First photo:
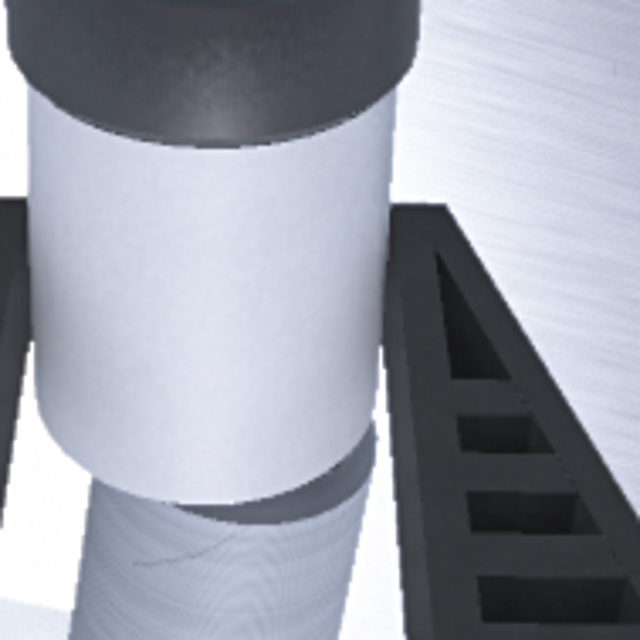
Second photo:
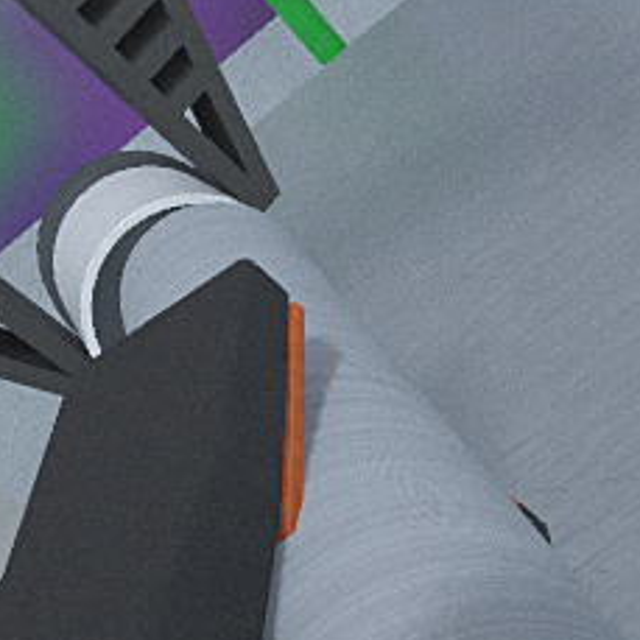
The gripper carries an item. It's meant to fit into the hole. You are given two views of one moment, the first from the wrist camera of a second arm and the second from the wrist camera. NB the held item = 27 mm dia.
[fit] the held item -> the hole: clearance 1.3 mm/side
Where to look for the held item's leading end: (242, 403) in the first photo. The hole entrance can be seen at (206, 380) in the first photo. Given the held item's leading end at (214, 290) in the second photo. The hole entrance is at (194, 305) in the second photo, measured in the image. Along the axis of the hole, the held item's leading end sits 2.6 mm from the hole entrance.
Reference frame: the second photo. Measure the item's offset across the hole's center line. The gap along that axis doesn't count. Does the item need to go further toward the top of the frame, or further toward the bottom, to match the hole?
Further toward the bottom
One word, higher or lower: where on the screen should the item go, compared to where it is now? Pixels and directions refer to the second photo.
lower
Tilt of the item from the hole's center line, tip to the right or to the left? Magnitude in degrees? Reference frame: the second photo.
5° right
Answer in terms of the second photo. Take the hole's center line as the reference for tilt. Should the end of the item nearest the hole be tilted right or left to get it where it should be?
left
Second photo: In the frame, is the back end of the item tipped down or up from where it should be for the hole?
down
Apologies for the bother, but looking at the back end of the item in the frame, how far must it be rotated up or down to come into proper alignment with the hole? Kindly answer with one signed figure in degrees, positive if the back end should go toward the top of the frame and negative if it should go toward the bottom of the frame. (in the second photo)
+4°
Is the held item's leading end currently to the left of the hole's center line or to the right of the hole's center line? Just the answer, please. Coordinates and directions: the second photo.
Right
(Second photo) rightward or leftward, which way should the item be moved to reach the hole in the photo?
leftward
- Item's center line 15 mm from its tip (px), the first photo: (221, 527)
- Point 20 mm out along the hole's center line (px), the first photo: (203, 544)
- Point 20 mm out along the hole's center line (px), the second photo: (227, 338)
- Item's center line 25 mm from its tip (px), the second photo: (242, 346)
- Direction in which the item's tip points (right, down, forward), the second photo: [-0.24, -0.28, 0.93]
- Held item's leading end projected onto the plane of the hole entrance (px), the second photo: (210, 287)
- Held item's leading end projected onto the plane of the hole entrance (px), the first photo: (243, 381)
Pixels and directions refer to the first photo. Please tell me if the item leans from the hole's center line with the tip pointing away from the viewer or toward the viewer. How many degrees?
1° away
